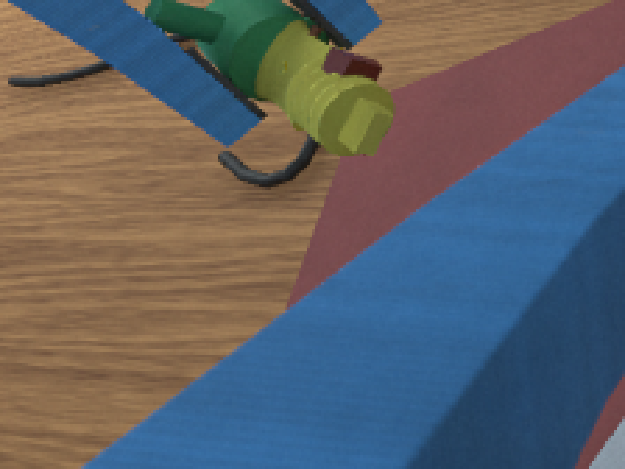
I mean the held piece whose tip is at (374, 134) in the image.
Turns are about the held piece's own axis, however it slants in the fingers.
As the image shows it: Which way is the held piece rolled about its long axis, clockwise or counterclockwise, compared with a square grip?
counterclockwise
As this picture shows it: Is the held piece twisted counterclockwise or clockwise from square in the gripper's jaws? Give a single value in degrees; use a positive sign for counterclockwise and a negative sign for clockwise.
27.0
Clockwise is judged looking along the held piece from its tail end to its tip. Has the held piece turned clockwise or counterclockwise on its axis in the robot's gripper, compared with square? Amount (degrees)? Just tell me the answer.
27.0° clockwise
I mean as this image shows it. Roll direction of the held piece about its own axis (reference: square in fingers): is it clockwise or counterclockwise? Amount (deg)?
27.0° counterclockwise
